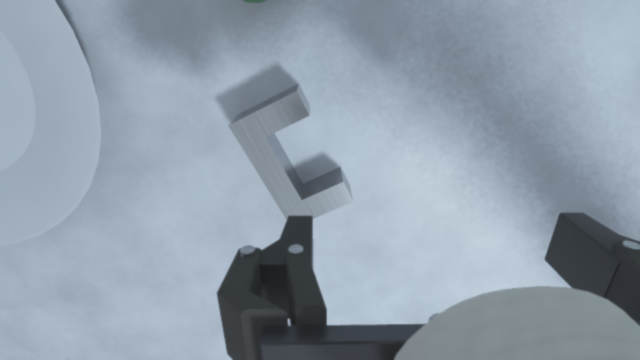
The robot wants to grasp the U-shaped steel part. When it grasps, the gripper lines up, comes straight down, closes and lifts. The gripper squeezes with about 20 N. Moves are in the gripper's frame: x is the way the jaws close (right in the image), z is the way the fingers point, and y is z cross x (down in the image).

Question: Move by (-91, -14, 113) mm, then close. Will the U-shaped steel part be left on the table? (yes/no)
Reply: no

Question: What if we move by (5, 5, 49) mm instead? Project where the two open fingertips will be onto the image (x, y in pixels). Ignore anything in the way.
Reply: (322, 195) and (500, 193)

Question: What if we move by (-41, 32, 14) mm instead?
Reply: (228, 280) and (429, 278)

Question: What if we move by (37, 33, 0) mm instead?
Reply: (398, 302) and (614, 299)

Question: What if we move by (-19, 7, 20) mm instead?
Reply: (271, 228) and (478, 226)

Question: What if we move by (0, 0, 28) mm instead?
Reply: (313, 205) and (514, 203)

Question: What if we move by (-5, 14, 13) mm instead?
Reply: (302, 249) and (513, 247)

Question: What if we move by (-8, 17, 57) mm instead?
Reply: (300, 207) and (467, 205)
